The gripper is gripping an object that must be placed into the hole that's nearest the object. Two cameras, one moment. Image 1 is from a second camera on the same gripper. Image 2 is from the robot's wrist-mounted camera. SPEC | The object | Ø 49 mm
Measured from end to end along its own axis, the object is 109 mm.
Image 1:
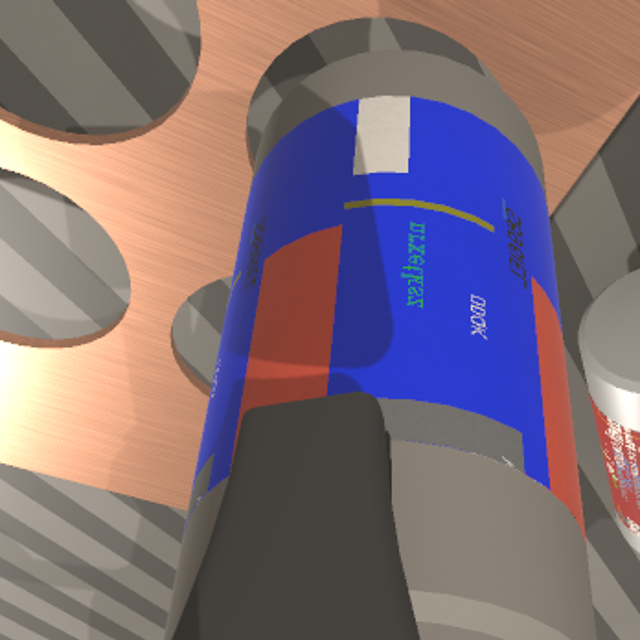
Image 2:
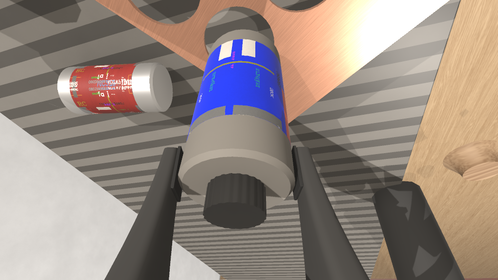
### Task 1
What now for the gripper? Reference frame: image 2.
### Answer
Swing the object's tail end 2° left, pivoting on its leading end. Move the object 5.7 mm left and 4.3 mm towards the camera. Then guide it straight in.
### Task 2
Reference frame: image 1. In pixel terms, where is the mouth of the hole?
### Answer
(381,153)
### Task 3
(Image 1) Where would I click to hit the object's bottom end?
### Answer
(399,186)
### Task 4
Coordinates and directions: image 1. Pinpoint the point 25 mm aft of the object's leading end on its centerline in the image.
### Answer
(396,283)
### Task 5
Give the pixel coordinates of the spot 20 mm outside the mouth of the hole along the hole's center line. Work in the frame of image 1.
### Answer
(377,223)
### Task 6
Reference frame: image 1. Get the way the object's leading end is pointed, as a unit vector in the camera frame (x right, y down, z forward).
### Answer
[0.01, -0.82, 0.57]
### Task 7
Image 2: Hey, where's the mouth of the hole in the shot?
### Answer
(239,44)
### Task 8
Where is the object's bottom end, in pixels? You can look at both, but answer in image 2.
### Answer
(244,63)
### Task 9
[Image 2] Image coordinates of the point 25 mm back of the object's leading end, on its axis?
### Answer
(242,85)
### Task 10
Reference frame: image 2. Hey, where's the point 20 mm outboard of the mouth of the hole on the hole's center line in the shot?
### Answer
(236,58)
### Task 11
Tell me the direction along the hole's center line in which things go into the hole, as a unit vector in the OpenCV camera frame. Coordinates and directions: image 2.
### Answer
[0.06, -0.74, 0.67]
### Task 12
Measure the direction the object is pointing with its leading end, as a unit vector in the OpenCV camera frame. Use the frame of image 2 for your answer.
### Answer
[0.02, -0.75, 0.66]
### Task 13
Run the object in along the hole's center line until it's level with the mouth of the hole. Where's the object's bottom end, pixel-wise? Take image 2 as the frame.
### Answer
(245,51)
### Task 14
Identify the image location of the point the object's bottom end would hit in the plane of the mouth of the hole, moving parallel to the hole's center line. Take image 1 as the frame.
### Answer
(402,125)
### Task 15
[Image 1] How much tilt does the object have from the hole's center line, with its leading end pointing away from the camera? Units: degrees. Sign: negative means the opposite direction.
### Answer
2
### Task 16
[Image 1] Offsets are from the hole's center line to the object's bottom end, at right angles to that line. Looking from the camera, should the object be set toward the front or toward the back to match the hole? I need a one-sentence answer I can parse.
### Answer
It should be set toward the back.
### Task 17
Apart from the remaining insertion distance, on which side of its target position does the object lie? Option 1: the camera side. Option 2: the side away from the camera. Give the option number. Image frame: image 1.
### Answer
1
